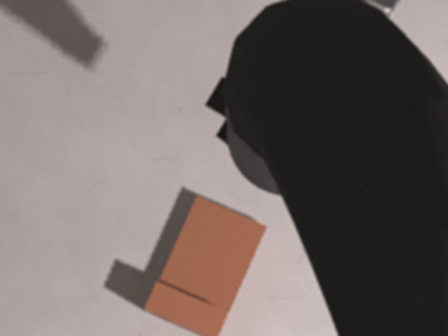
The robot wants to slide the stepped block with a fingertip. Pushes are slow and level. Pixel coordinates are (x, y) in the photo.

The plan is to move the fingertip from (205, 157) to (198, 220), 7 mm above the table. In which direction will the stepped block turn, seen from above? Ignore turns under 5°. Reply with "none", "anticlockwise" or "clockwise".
none
